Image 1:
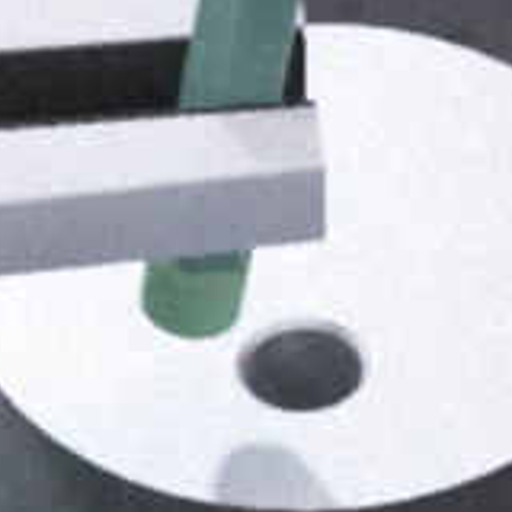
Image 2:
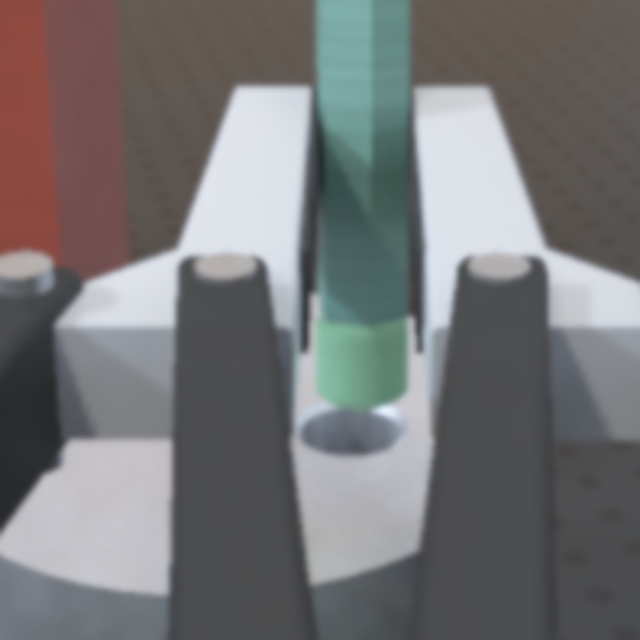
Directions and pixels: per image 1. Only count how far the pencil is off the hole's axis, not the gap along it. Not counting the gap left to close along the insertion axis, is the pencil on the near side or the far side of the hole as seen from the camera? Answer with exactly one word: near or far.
near
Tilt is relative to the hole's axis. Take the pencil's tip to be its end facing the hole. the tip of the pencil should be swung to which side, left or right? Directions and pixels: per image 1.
right
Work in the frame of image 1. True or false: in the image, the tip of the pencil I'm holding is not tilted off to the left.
False
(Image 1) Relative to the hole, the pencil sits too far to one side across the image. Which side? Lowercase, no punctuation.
left
